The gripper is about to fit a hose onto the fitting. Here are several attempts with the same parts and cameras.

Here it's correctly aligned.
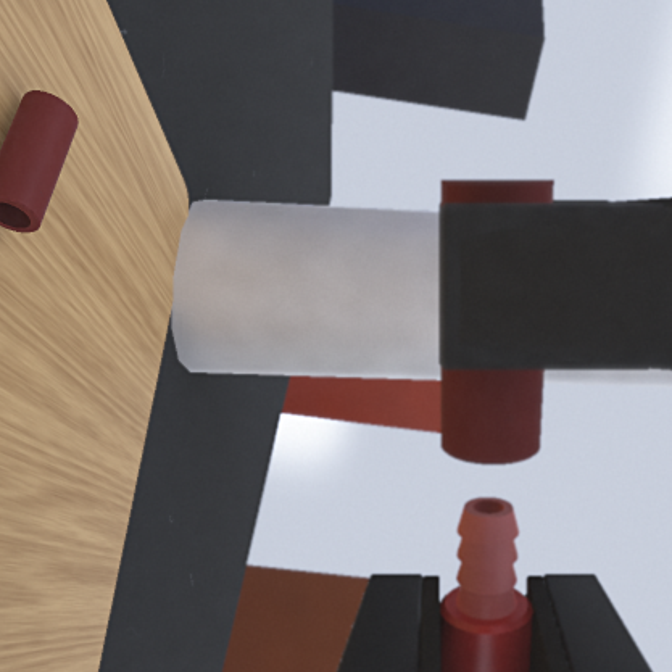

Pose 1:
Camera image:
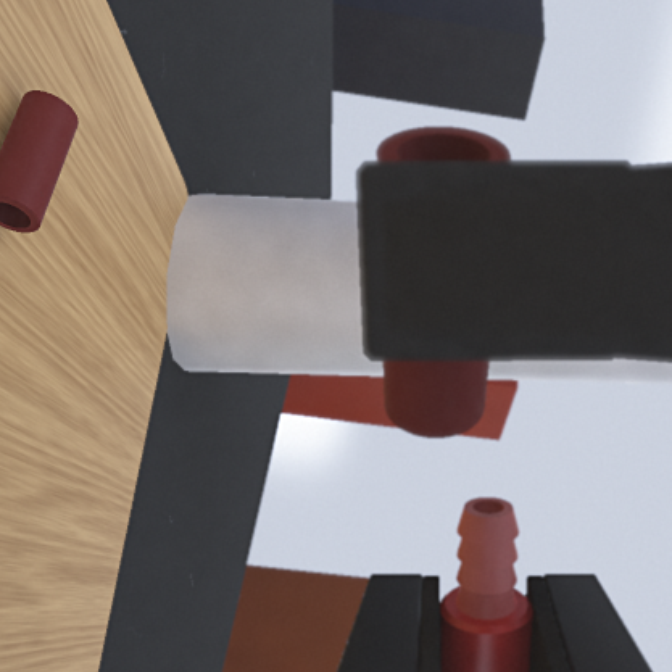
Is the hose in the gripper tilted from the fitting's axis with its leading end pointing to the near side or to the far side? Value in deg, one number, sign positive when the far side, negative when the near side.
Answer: +25

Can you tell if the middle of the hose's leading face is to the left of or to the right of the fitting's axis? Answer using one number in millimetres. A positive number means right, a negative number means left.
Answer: -6

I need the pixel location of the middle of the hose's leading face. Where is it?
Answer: [434, 405]
